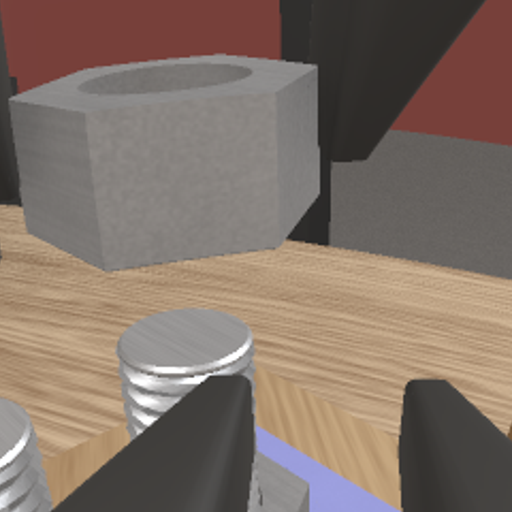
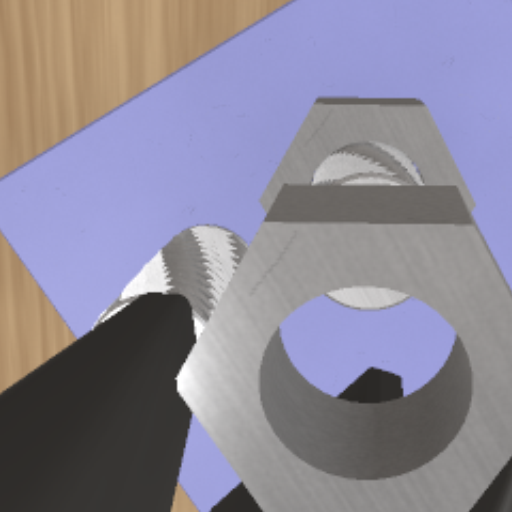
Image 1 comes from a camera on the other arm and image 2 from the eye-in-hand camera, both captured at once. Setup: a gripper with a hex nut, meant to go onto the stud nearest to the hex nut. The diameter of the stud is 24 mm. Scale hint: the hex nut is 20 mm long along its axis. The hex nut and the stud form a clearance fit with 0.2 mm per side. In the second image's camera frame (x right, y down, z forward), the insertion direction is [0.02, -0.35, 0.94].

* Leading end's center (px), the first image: [175, 211]
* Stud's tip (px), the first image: [184, 335]
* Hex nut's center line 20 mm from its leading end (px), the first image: [165, 79]
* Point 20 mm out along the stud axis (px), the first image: [176, 222]
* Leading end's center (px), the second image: [367, 323]
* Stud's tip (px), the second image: [369, 244]
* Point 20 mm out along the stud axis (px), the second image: [371, 279]
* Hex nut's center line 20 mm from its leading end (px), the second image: [365, 386]
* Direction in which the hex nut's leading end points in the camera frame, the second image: [0.05, -0.38, 0.92]
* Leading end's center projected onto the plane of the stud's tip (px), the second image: [366, 276]
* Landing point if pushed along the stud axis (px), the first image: [185, 350]
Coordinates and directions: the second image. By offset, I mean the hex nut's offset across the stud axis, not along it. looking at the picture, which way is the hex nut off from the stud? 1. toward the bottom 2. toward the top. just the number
1
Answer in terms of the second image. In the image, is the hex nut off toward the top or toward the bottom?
Bottom
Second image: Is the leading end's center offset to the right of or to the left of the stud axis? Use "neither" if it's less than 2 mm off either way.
neither
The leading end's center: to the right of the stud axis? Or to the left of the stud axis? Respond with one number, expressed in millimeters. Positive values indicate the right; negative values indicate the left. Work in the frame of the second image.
-1
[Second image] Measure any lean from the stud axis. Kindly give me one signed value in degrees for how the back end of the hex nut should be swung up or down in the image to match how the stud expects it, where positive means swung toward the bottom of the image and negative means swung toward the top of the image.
-1.9°
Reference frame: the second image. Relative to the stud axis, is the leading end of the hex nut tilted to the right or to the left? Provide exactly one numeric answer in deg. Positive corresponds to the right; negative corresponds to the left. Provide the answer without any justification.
1.5
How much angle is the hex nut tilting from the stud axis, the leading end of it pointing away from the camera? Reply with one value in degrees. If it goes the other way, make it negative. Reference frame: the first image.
2.0
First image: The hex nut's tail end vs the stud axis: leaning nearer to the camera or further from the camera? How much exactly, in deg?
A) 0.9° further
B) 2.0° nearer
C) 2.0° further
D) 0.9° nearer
B
